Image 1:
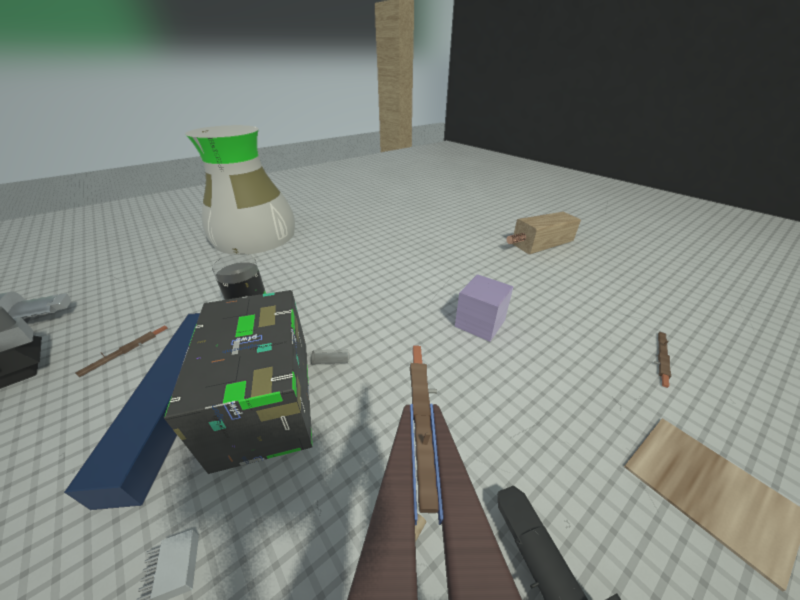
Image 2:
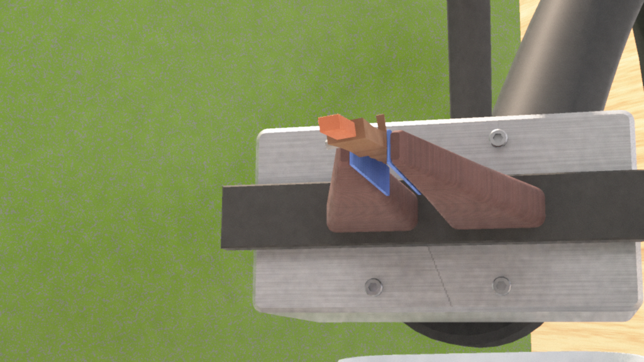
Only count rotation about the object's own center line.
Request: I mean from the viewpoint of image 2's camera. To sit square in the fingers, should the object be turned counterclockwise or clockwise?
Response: Clockwise
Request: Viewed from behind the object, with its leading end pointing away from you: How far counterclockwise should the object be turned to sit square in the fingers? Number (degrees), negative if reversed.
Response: 7.1
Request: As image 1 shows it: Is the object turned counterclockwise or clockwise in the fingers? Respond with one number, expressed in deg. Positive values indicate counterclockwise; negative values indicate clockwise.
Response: -7.1
